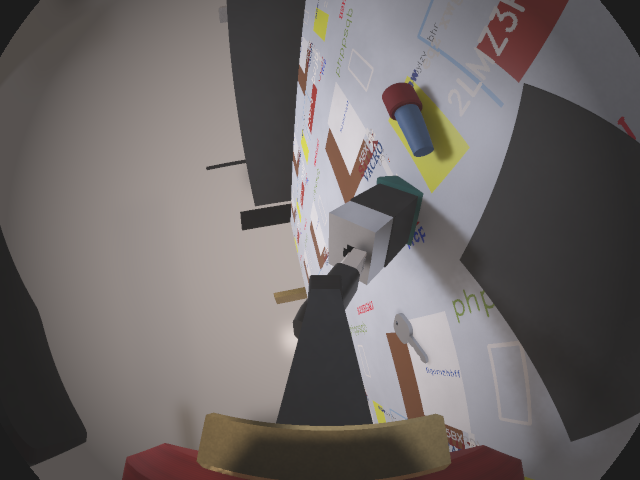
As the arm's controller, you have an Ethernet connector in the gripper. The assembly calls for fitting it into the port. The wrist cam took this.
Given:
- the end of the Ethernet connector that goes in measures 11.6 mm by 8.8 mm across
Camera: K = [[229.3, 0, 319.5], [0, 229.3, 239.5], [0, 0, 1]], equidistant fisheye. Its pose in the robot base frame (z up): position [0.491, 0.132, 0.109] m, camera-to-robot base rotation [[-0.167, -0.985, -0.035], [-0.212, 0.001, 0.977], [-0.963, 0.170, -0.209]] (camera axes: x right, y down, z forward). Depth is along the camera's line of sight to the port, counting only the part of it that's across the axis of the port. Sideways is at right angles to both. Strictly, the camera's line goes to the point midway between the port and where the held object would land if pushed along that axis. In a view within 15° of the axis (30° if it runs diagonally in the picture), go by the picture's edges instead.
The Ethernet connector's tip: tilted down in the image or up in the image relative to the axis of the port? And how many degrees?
Up, 9 degrees

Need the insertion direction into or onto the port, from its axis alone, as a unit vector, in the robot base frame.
[0.30, 0.44, -0.85]

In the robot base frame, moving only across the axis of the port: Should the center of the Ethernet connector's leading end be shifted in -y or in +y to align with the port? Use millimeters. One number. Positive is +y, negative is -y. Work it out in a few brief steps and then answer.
Move down in the image ≈ -3.2 mm, along [-0.84, -0.29, -0.45]
Move away from the camera ≈ 4.8 mm, along [-0.44, 0.85, 0.28]
y: -3.2 × -0.29 + 4.8 × 0.85 = 5.0 mm
Final answer: +5.0

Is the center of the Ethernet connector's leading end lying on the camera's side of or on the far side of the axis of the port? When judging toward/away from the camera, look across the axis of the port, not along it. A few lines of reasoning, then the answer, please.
Tip at (358, 259), port at (352, 256)
Gap along the axis ≈ 2.1 mm
Pushed straight in, it lands at (361, 257)
Its miss has a component of 6.4 px towards the camera
Scale that way ≈ 1.33 px/mm
Offset = 6.4 / 1.33 = 4.8 mm
Final answer: Camera's side

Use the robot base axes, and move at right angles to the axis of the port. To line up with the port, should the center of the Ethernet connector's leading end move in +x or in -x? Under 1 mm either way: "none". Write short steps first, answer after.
Move down in the image ≈ -3.2 mm, along [-0.84, -0.29, -0.45]
Move away from the camera ≈ 4.8 mm, along [-0.44, 0.85, 0.28]
x: -3.2 × -0.84 + 4.8 × -0.44 = 0.6 mm
Final answer: none

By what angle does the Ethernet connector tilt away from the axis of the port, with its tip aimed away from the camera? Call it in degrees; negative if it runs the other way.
+10

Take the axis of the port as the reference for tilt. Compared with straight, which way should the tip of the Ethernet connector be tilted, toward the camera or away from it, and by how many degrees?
Toward the camera, 10°

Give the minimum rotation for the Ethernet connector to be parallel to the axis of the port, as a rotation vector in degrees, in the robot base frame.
[-13, 5, -2]
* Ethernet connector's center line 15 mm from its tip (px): (346, 277)
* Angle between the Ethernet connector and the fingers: 28 degrees
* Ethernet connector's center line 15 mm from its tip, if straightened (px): (339, 276)
